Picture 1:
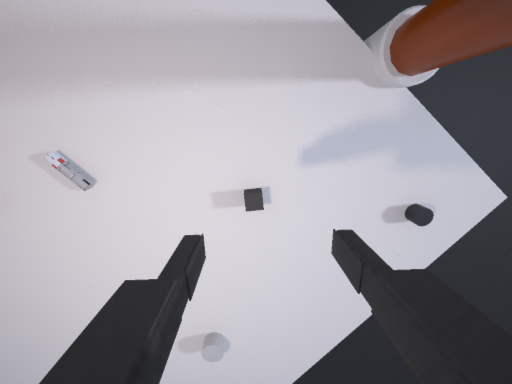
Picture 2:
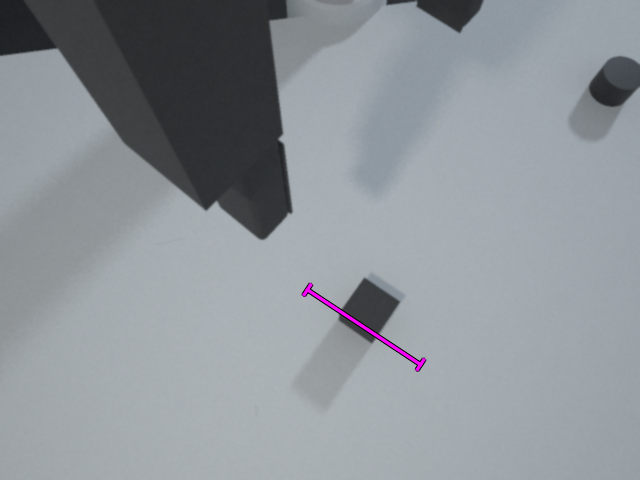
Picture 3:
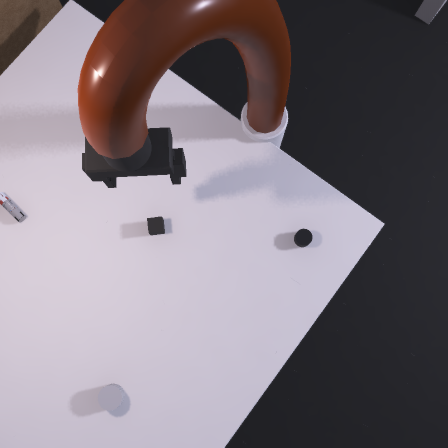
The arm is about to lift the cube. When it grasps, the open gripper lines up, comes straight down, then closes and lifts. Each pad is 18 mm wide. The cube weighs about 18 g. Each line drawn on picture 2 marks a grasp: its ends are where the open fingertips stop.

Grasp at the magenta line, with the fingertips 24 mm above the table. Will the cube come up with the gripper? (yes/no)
yes

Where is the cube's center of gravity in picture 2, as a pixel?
[368, 311]
